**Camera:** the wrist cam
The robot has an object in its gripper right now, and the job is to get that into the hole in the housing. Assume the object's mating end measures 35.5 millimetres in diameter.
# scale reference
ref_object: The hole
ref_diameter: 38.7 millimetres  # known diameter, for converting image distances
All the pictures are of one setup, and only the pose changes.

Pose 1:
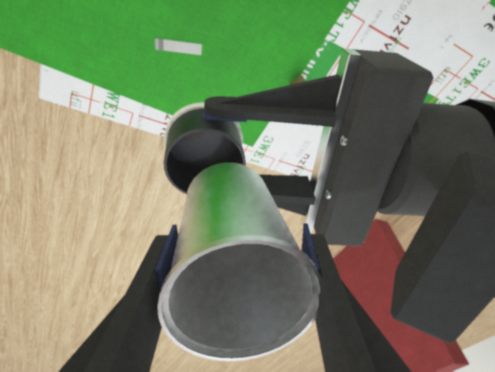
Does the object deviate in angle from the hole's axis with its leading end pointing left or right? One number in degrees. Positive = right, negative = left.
0.3
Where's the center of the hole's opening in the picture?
(205, 166)
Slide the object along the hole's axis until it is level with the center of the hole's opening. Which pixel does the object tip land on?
(222, 165)
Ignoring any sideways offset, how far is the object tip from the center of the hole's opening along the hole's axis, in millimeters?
28.3 mm

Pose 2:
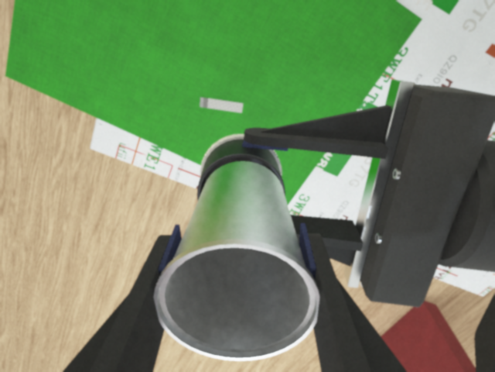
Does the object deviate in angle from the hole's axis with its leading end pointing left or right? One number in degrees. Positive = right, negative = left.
2.3
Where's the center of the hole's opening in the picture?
(241, 196)
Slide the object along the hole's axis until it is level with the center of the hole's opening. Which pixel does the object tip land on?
(243, 189)
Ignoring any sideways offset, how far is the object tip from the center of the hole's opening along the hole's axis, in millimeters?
9.3 mm

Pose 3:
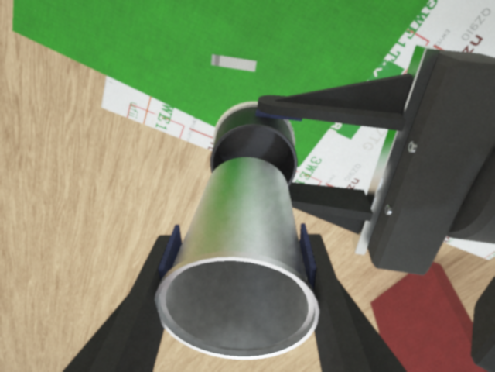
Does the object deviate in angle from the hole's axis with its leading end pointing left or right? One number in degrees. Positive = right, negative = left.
2.1
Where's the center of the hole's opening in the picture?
(253, 166)
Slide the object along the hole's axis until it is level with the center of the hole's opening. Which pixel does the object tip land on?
(247, 173)
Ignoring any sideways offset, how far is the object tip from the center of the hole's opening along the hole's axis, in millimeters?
17.2 mm

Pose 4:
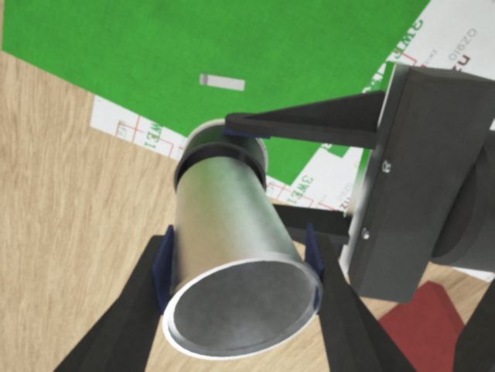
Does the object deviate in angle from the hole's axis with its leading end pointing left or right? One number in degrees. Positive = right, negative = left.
-14.0
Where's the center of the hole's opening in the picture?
(220, 186)
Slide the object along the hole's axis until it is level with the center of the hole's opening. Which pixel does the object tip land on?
(219, 187)
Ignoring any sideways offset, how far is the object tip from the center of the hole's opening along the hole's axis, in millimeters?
5.2 mm

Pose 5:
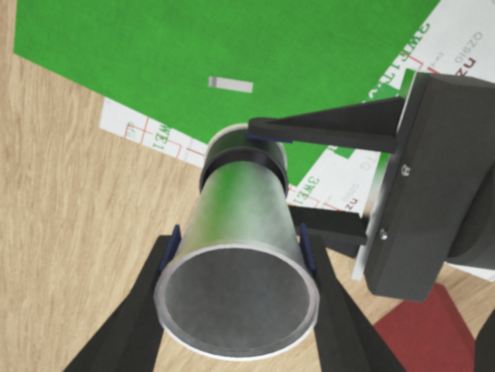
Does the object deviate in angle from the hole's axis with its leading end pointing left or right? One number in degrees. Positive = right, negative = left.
0.0
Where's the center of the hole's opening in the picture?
(243, 189)
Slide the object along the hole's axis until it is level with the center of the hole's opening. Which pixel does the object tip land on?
(243, 189)
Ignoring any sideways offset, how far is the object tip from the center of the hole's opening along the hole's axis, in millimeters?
8.2 mm

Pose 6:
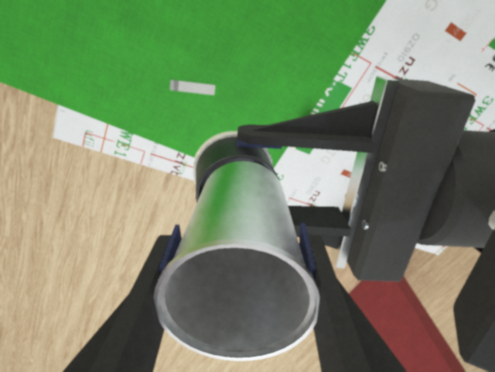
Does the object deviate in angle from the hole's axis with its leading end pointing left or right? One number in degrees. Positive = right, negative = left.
9.0
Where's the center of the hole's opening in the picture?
(239, 195)
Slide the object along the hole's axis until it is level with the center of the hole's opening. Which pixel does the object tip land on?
(239, 184)
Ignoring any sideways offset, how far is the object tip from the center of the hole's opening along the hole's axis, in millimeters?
13.1 mm

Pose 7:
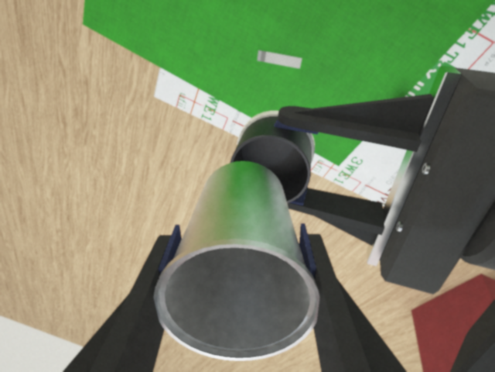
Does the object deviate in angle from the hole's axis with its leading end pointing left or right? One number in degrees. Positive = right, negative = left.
-8.3
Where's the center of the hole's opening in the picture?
(269, 173)
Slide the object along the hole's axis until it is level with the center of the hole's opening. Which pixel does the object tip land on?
(253, 167)
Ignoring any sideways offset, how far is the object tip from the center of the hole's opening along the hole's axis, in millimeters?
26.7 mm

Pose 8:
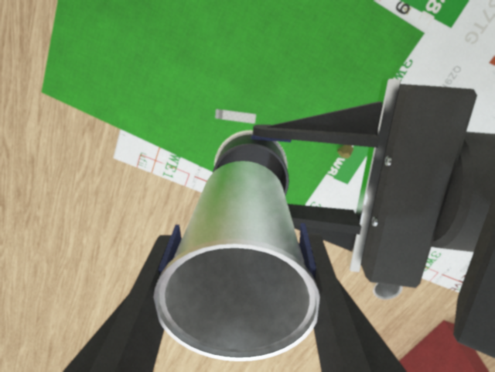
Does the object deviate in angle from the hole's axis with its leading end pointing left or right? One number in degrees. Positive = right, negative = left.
-0.8
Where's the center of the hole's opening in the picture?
(250, 182)
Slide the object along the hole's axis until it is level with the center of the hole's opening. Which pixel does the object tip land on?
(245, 175)
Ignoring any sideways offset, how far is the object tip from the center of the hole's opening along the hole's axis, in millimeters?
30.5 mm
